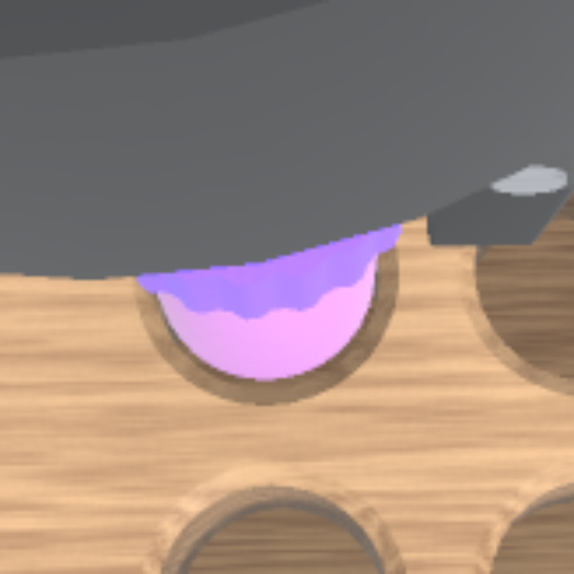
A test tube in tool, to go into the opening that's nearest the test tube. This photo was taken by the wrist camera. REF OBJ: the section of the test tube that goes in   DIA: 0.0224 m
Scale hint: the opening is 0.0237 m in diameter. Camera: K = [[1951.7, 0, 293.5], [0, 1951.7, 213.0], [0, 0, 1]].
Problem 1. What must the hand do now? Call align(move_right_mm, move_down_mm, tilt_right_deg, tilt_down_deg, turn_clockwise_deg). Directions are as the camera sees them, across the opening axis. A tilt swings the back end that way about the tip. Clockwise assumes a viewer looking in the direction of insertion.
align(-0.1, -0.3, -1, 0, 0)
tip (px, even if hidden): (266, 273)
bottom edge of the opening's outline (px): (265, 386)
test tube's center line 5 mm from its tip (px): (264, 263)
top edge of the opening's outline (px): (266, 164)
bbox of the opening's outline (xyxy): [154, 165, 379, 385]
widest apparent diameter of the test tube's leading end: 194 px
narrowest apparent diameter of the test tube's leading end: 189 px
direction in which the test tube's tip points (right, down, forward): [0.01, 0.23, 0.97]
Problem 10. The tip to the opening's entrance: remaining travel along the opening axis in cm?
Can't tell exactly when looking along the axis: probably 0 to 1.9 cm. A look from the side would settle it.
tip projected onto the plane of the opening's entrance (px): (266, 276)
